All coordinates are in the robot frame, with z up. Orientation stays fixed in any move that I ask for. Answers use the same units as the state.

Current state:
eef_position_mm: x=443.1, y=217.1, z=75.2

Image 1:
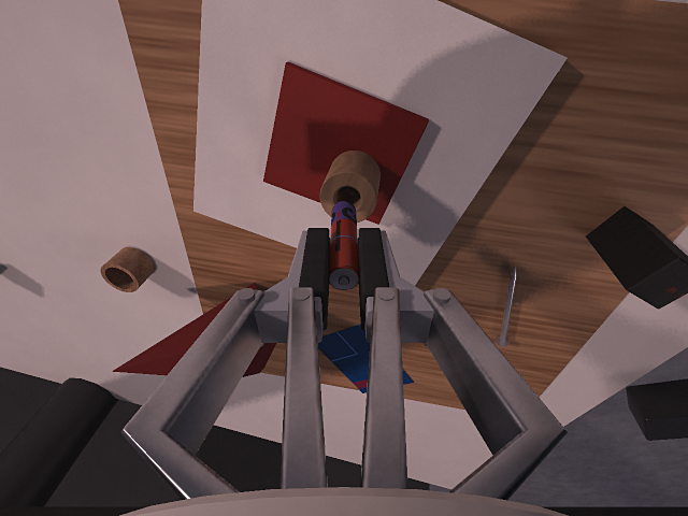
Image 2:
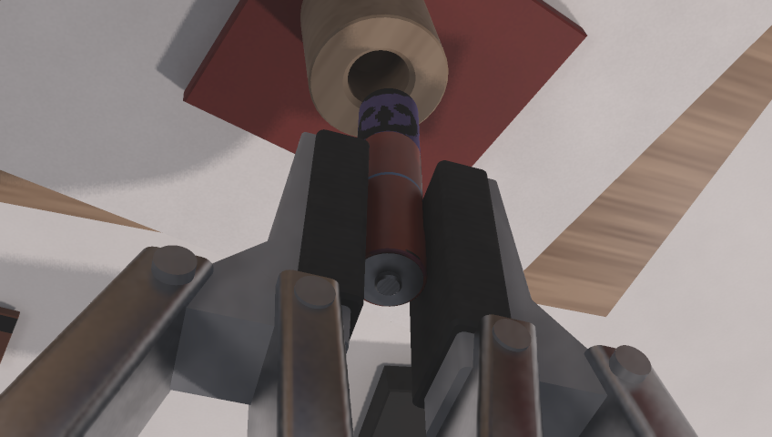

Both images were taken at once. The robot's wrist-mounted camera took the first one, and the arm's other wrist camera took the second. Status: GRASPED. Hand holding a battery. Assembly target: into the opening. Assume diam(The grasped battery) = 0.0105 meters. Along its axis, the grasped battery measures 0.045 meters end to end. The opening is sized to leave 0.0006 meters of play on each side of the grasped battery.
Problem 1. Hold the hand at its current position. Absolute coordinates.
x=443.1, y=217.1, z=75.2
